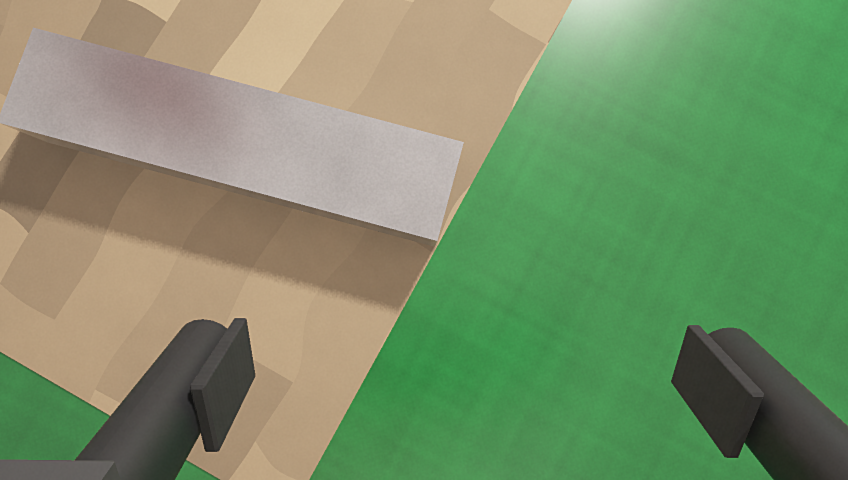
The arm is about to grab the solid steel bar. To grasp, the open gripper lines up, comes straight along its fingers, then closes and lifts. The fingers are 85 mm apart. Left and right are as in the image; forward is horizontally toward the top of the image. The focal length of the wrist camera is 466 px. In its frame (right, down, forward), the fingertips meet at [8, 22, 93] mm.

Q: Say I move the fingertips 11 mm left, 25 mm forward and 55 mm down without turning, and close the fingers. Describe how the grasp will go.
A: A finger catches its edge, and pushes it aside.

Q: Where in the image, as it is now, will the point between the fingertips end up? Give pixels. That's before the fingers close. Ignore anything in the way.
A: [414, 250]
